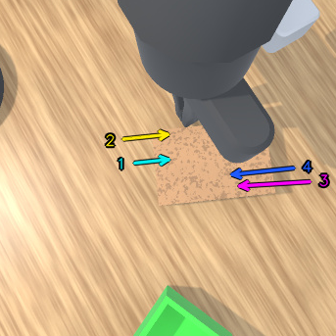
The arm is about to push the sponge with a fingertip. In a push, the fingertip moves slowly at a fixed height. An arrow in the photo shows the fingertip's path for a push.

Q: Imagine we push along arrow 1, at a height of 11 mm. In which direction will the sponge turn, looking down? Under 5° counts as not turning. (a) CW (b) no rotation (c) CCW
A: b
